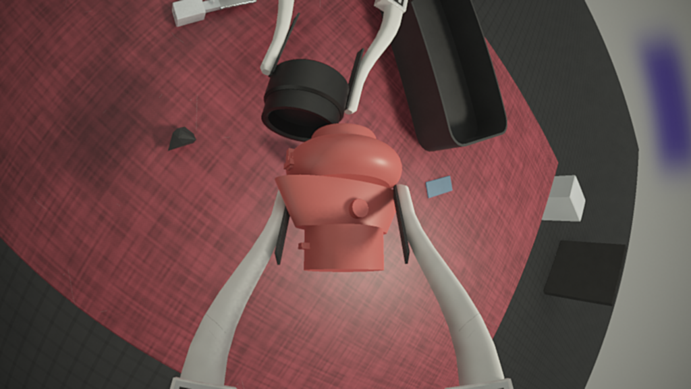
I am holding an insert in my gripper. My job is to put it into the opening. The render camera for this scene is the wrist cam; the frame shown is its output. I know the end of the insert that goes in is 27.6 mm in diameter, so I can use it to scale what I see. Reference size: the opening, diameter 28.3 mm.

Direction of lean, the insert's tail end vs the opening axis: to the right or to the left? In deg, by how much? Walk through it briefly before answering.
Leading end at (343, 137)
50 mm back along its center line: (343, 256)
If it were straight, that would be at (321, 254)
The difference has a component of 21.7 px to the right
At about 2.57 px/mm, that's 21.7 / 2.57 = 8.4 mm
Its tail end leans asin(8.4 / 50) = 10° that way, so its leading end points to the left
Answer: Right, 10°
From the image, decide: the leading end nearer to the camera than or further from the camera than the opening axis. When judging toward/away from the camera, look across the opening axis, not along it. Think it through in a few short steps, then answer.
Leading end at (343, 137), opening at (298, 126)
Gap along the axis ≈ 2.4 mm
Pushed straight in, it lands at (344, 132)
Its miss has a component of 3.6 px nearer to the camera
Scale that way ≈ 0.97 px/mm
Offset = 3.6 / 0.97 = 3.7 mm
Answer: Nearer
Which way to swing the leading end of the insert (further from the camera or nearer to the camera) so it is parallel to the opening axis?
Nearer
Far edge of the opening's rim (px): (297, 138)
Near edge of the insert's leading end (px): (348, 123)
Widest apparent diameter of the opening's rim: 64 px
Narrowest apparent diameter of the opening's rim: 27 px
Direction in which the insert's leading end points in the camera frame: [0.00, -0.96, 0.27]
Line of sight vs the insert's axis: 65°
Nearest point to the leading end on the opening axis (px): (297, 131)
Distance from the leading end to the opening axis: 20.5 mm
